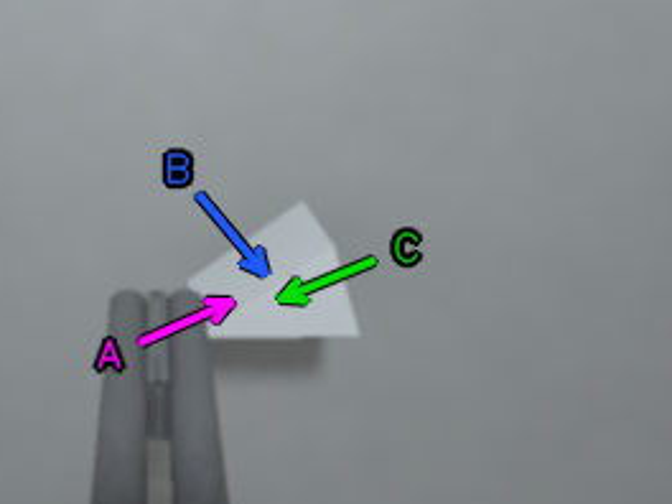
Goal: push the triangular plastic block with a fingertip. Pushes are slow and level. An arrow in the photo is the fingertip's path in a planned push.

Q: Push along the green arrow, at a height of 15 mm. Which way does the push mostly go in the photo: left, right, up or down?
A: left

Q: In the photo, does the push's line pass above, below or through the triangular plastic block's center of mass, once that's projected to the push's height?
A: Below it

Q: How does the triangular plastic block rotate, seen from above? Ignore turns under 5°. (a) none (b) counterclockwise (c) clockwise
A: c
